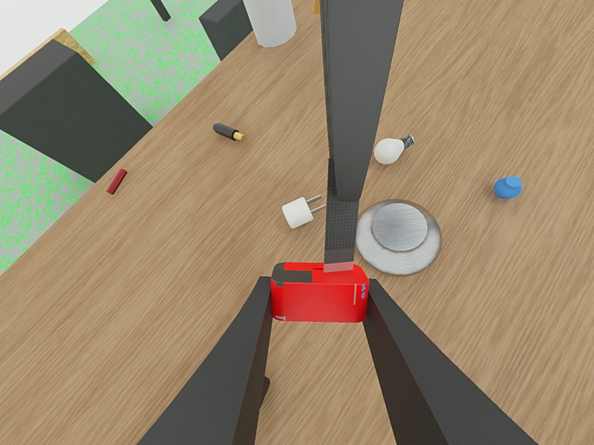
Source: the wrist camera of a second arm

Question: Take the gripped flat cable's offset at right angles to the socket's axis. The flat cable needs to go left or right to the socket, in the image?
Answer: Left
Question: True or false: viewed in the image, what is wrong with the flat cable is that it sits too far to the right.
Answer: True
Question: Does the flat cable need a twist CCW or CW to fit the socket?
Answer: It needs a 9.9° twist CW.
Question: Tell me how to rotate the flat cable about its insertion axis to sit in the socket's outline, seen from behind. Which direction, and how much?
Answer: Clockwise, 9.9 degrees
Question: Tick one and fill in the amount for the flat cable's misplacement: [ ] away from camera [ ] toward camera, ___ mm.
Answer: Toward camera, 4.3 mm
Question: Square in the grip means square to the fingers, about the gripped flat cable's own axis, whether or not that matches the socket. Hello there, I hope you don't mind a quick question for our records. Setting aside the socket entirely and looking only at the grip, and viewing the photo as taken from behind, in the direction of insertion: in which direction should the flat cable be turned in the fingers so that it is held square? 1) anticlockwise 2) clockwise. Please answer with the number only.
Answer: 2
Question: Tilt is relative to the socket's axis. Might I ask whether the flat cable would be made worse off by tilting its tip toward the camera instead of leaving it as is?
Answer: No
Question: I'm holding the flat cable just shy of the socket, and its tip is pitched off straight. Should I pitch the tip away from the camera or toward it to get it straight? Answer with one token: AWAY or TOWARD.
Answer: TOWARD
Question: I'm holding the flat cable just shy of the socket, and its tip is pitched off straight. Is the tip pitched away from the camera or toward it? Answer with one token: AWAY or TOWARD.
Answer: AWAY
